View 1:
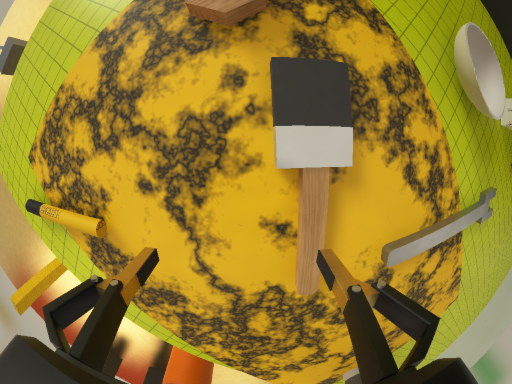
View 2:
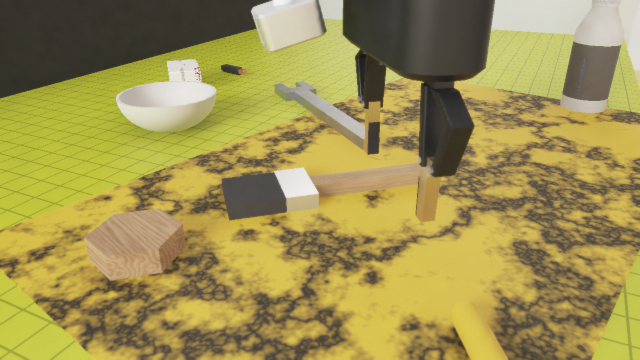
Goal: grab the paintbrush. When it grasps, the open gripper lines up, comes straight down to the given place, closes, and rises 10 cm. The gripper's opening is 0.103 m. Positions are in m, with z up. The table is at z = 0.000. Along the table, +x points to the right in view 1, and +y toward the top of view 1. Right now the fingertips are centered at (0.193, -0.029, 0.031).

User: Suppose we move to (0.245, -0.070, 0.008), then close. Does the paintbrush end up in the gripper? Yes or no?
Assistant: Yes
